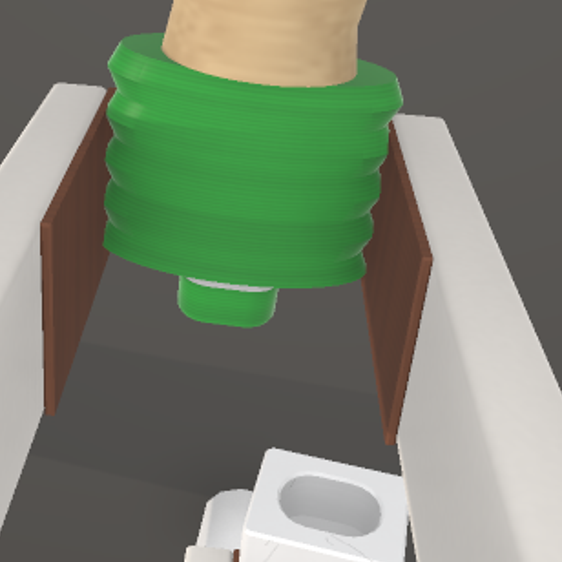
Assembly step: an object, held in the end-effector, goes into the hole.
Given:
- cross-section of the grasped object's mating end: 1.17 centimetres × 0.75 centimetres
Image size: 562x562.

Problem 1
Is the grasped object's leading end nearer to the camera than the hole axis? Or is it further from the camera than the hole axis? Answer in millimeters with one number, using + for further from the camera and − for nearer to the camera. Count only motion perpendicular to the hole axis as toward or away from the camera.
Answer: 2
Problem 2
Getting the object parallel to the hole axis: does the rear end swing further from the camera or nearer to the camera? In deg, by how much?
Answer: 0 deg
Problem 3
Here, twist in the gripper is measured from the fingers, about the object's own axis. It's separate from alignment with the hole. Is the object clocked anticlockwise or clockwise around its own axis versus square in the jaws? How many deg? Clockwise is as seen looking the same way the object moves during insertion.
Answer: 0 deg
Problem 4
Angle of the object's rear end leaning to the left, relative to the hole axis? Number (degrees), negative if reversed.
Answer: -2
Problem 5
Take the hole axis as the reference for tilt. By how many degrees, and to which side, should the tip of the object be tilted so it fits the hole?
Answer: 2° to the right
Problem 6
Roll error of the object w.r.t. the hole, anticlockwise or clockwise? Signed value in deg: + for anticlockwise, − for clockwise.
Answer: 11
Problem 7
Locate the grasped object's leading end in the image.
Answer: [225, 307]
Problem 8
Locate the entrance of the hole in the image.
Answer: [330, 502]
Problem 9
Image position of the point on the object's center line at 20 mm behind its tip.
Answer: [246, 156]
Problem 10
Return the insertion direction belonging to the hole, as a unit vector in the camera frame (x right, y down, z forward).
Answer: [-0.09, 0.89, 0.44]
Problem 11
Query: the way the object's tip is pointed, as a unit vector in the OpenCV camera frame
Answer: [-0.13, 0.88, 0.45]
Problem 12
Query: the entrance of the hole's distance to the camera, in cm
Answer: 12.3 cm
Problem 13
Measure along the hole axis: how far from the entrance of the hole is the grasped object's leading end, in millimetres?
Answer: 27 mm
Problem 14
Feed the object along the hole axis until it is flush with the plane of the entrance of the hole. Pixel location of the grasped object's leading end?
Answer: [211, 475]
